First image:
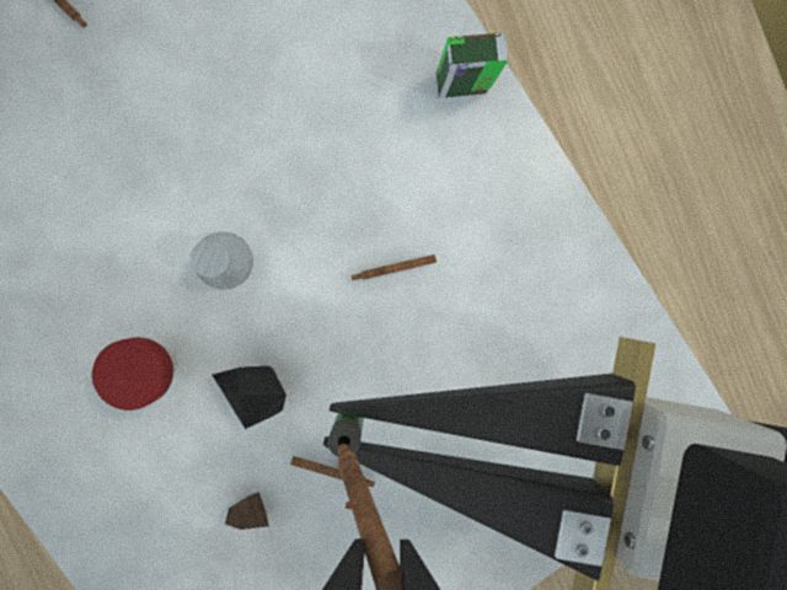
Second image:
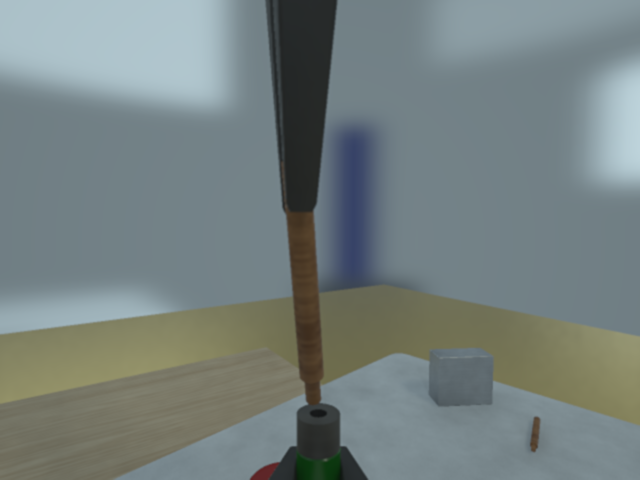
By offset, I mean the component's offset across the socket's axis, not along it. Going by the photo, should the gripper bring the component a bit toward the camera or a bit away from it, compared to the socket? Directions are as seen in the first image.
A bit toward the camera, 1 mm.
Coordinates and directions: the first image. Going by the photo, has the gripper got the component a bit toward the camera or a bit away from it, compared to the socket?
A bit away from the camera, 1 mm.
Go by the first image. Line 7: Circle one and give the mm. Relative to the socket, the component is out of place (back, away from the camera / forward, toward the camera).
Back, away from the camera, 1 mm
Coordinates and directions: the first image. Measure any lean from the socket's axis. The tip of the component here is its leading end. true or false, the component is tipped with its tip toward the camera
true
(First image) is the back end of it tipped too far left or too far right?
right
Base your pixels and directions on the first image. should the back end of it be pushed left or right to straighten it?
left
